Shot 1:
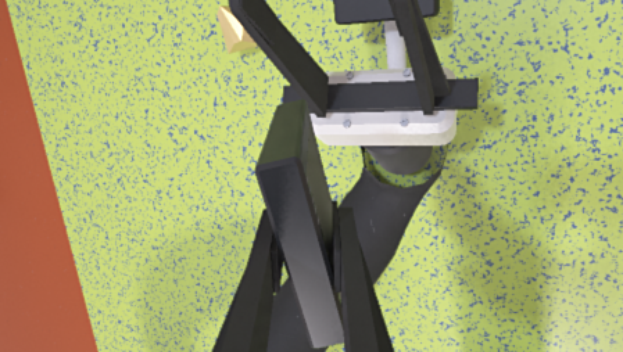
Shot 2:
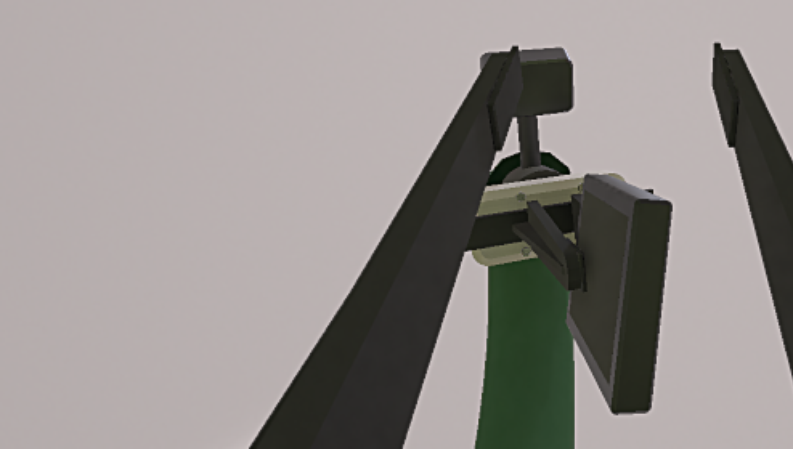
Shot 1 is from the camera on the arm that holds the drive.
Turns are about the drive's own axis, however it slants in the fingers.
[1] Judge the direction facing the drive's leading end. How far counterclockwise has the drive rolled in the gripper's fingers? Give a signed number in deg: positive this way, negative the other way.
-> -13
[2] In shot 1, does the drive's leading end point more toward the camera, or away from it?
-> away
